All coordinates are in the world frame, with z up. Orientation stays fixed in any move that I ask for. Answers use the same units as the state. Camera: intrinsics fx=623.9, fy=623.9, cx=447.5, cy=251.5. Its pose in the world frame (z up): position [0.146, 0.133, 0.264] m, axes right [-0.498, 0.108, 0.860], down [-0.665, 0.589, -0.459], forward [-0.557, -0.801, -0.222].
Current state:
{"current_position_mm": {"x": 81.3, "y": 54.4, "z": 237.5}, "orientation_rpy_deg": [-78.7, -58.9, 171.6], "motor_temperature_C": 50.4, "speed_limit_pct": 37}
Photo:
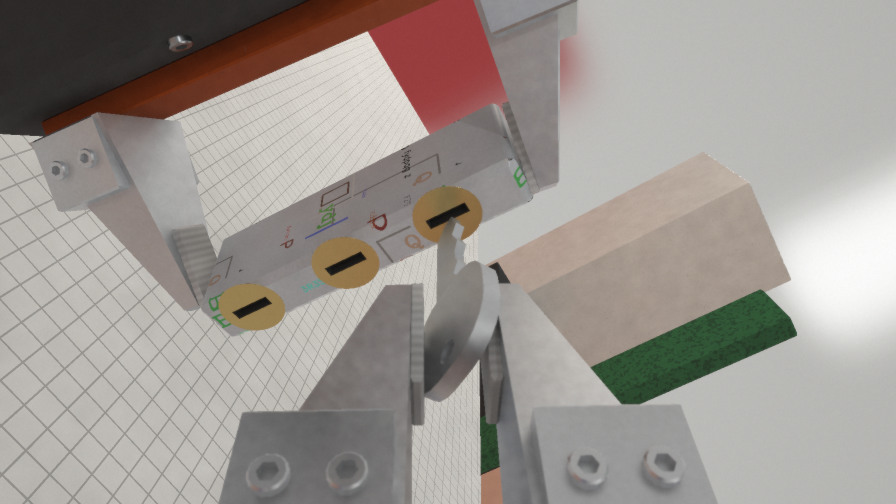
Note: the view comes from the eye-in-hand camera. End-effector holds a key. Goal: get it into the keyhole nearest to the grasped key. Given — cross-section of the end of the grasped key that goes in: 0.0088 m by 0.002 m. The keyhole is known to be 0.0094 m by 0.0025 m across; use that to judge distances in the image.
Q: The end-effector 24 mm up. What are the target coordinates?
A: {"x": 81.3, "y": 54.4, "z": 261.5}
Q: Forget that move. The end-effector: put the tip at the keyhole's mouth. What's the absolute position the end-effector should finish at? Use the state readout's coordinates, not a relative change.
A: {"x": 82.7, "y": 53.1, "z": 237.4}
